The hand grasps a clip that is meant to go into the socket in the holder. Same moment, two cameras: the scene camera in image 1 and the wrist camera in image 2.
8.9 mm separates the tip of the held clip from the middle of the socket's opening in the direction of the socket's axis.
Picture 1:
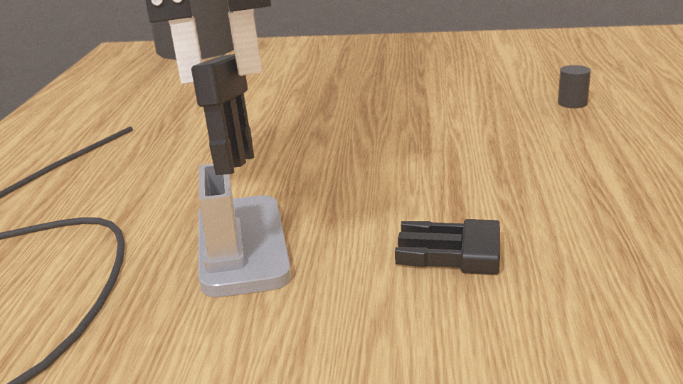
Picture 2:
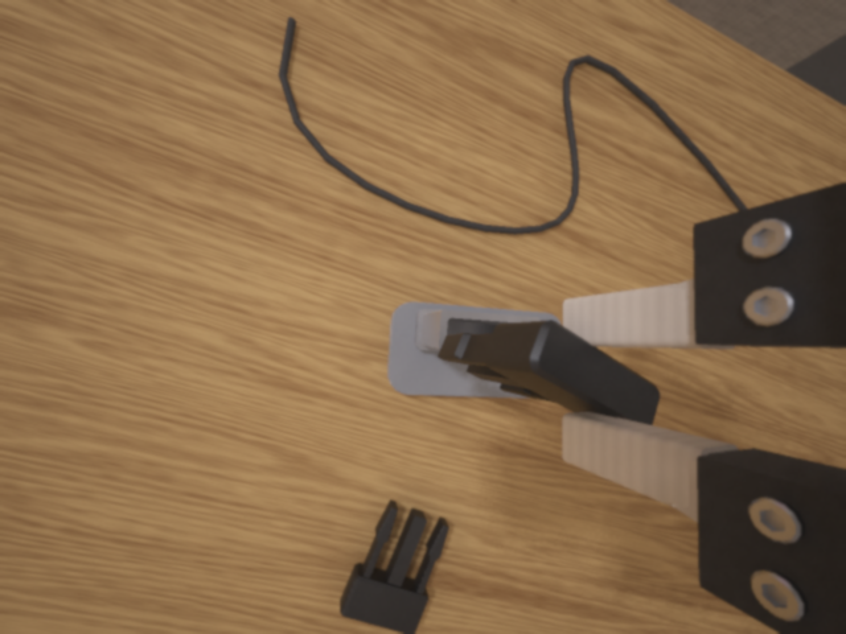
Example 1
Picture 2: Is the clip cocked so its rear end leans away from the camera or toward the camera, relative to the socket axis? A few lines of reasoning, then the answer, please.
Leading end at x=477, y=364
30 mm back along its center line: x=545, y=372
If it were straight, that would be at x=523, y=377
The difference has a component of 22.3 px away from the camera
At about 3.95 px/mm, that's 22.3 / 3.95 = 5.6 mm
Its rear end leans asin(5.6 / 30) = 11° that way, so its leading end points toward the camera
Final answer: away
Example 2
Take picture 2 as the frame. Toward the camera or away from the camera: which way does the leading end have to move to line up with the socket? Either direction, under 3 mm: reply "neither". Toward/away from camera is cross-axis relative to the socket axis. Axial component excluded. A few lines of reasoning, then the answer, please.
Picture 2: leading end at x=477, y=364, socket at x=490, y=333
Picture 1: leading end at x=235, y=165, socket at x=214, y=179
Let g be the gap along the axis, d the offset away from picture 2's camera, and s the offset downward in picture 2
s ≈ 10.8 mm
In picture 2 it looks -3.8 mm out along the axis: 0.38 g + 0.92 d - 0.11 s = -3.8
In picture 1 it looks 4.8 mm out along the axis: 0.91 g + 0.42 d - 0.05 s = 4.8
Solving: g = 8.9 mm, d = -6.5 mm
Final answer: away
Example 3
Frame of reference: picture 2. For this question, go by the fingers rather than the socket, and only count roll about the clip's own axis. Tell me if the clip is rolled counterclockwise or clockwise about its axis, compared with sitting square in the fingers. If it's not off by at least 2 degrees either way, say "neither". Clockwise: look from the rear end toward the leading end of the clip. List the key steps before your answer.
Across its leading end, its midline runs from x=472, y=375 to x=481, y=353
Square in the fingers, that would run from x=477, y=376 to x=477, y=351
So it's rolled about 24° clockwise
Final answer: clockwise
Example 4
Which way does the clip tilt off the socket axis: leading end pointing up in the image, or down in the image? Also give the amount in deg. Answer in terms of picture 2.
3 degrees down
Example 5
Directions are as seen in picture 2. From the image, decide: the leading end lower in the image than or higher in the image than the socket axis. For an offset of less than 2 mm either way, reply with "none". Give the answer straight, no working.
lower
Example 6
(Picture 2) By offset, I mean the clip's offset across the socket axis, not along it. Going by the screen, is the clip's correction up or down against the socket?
The correction is up on the screen.
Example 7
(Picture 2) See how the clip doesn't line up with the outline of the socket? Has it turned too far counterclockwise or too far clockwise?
clockwise
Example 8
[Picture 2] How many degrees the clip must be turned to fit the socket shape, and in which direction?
22° counterclockwise
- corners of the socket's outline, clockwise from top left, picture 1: x=204, y=166, x=222, y=164, x=224, y=194, x=204, y=196
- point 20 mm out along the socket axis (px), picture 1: x=208, y=138
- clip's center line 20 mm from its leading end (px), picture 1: x=227, y=120
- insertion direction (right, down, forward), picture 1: [0.05, 0.89, 0.45]
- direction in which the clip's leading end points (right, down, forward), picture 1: [0.13, 0.95, 0.27]
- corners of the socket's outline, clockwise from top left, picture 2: x=447, y=317, x=533, y=323, x=531, y=347, x=446, y=342
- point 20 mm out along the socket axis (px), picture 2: x=517, y=334
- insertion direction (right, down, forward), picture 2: [-0.19, 0.01, 0.98]
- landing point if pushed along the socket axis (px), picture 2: x=467, y=361
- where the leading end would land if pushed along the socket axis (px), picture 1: x=238, y=184
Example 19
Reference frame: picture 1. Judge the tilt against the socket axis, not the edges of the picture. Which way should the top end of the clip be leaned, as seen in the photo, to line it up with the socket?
Right
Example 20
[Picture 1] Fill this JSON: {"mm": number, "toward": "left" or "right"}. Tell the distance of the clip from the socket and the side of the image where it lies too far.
{"mm": 10.0, "toward": "right"}
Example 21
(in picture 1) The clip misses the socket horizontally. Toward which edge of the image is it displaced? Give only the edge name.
right
